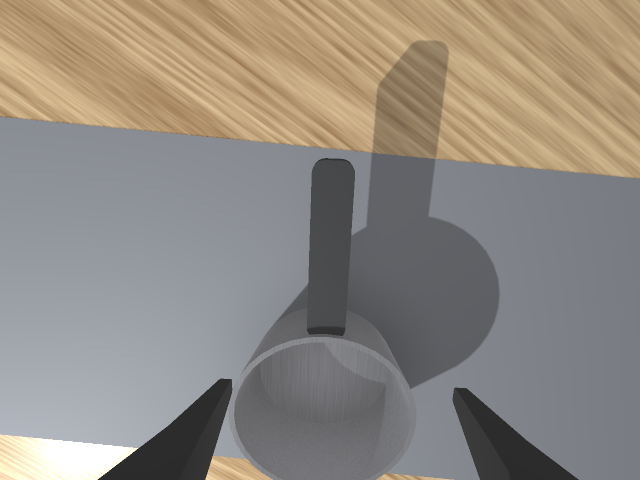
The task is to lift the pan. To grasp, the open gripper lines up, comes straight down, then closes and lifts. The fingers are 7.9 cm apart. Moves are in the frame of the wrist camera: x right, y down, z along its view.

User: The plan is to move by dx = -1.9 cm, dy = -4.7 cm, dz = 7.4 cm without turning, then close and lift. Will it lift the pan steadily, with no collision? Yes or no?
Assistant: No

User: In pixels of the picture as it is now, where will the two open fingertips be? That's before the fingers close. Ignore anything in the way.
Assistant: (229, 248) and (370, 252)
